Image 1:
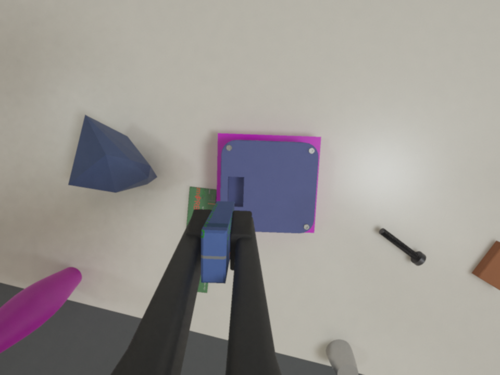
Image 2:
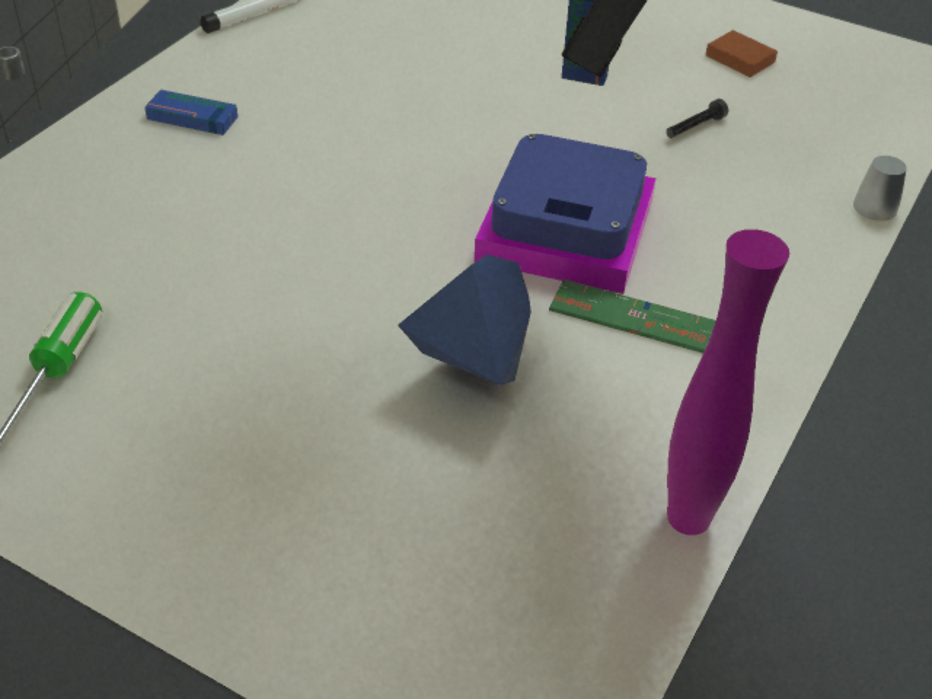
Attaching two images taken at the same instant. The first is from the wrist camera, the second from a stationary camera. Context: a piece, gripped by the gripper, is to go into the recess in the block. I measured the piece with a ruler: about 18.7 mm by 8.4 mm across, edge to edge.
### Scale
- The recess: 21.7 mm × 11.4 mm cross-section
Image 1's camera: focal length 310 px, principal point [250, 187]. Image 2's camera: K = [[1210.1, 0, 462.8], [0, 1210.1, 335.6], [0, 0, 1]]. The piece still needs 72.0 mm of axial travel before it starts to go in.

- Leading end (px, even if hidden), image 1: [225, 219]
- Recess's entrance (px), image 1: [235, 191]
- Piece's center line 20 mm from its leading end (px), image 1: [221, 232]
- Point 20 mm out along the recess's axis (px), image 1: [234, 197]
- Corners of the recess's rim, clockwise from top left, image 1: [228, 176], [244, 177], [243, 207], [227, 206]
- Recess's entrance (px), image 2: [568, 209]
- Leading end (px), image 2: [584, 78]
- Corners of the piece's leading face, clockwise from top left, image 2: [566, 71], [605, 78], [602, 86], [563, 79]
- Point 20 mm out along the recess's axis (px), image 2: [572, 174]
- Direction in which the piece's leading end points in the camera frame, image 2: [-0.03, 0.72, 0.69]
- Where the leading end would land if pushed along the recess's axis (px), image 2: [569, 211]
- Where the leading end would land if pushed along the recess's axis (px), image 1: [233, 192]
